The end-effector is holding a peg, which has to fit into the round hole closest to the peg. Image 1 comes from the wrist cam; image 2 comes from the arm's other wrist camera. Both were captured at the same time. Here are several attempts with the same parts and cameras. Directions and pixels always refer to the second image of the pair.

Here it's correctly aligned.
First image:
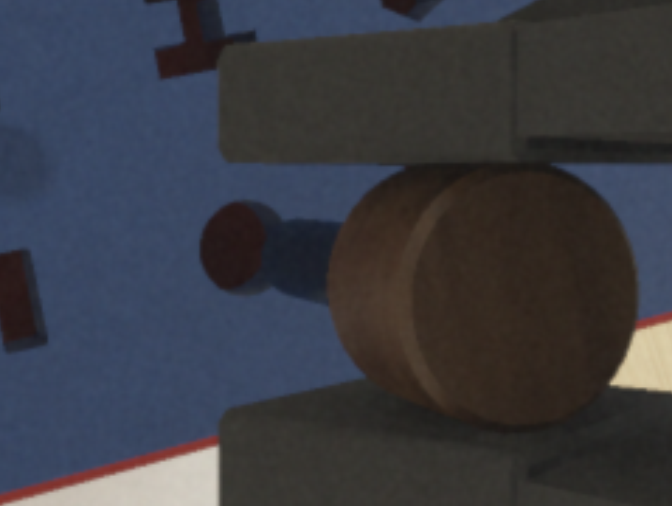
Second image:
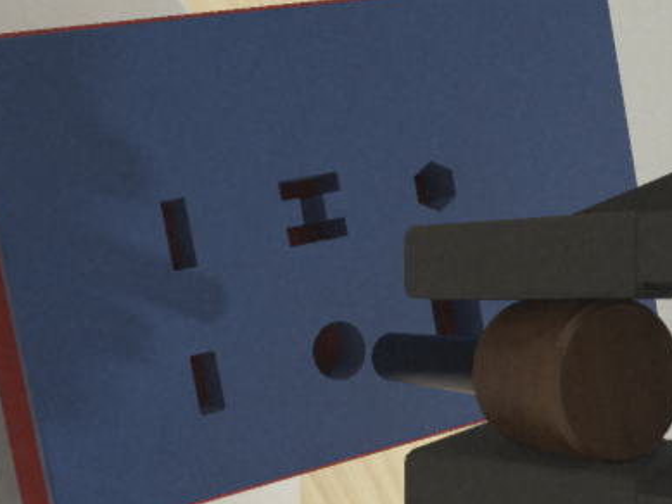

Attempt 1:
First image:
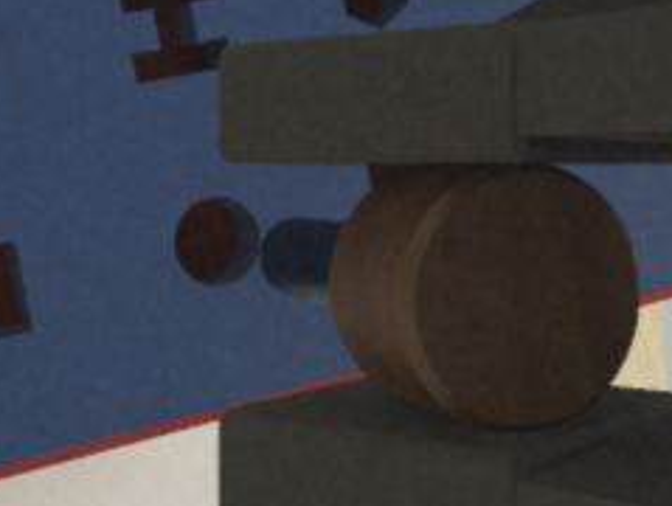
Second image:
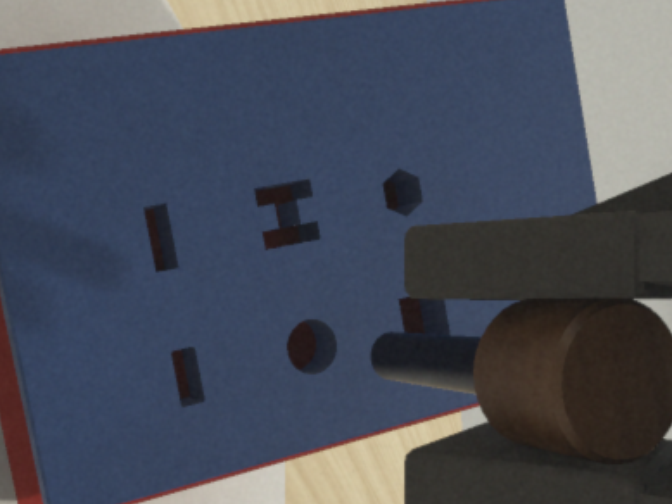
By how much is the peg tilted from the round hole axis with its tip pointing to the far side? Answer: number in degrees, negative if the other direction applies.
0
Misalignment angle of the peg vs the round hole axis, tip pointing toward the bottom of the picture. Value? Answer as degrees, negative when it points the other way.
0
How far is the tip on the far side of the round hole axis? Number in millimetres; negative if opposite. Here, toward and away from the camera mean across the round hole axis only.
0.0

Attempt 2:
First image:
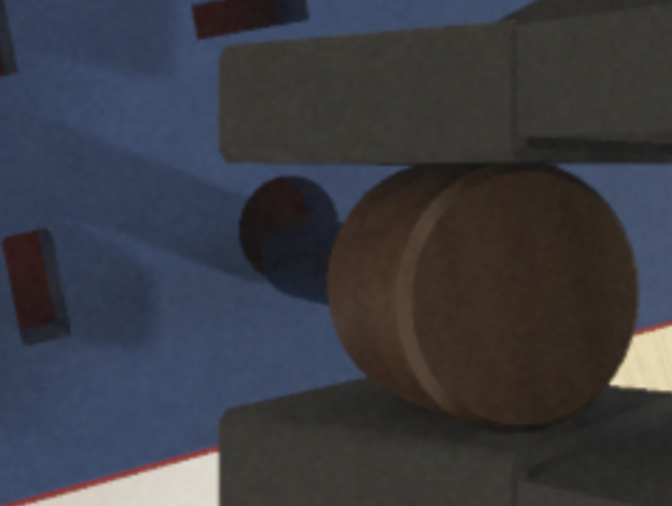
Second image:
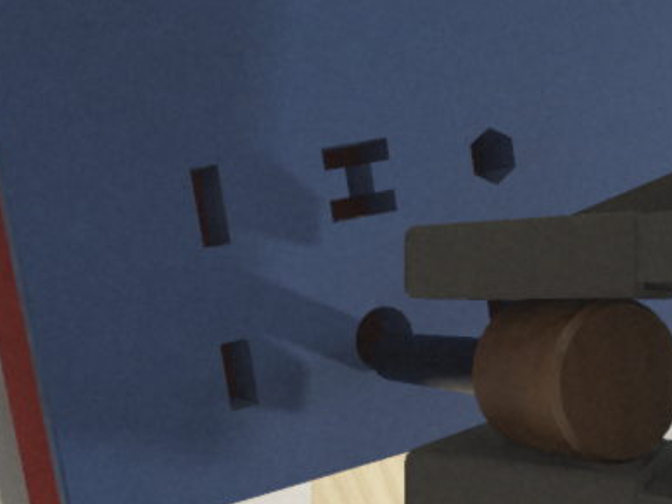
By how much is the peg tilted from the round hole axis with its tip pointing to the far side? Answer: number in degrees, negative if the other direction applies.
1
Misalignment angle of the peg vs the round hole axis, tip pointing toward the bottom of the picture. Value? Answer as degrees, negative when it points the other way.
2
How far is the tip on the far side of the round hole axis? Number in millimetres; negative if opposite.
0.4

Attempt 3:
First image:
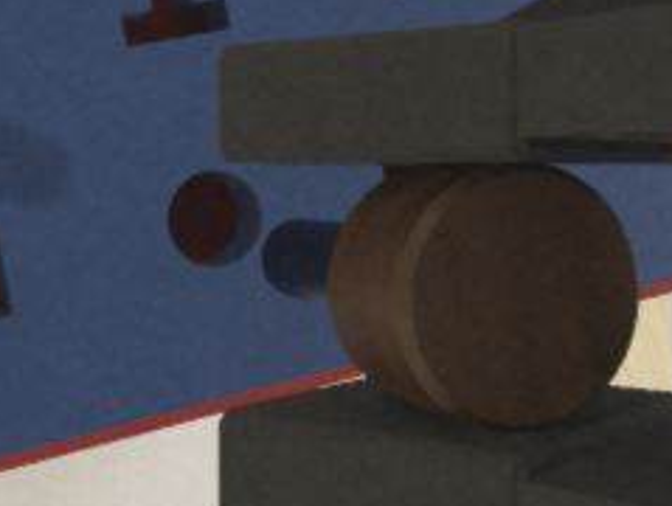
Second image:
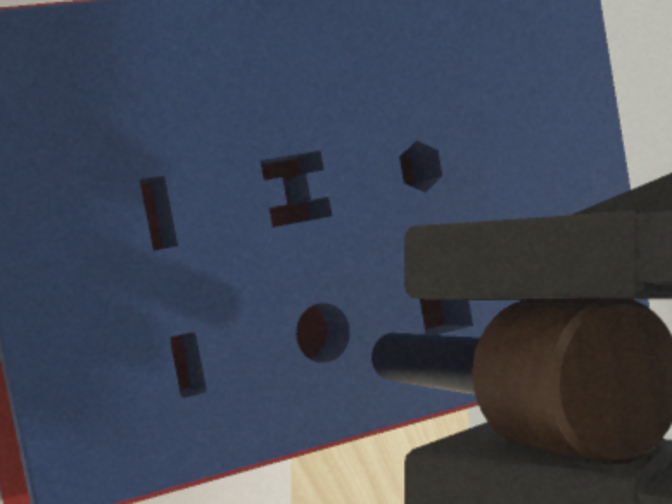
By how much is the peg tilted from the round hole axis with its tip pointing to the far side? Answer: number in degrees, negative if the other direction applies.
0
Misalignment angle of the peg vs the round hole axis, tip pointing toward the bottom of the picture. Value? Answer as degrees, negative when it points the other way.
0
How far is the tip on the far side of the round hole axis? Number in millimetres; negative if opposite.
2.8
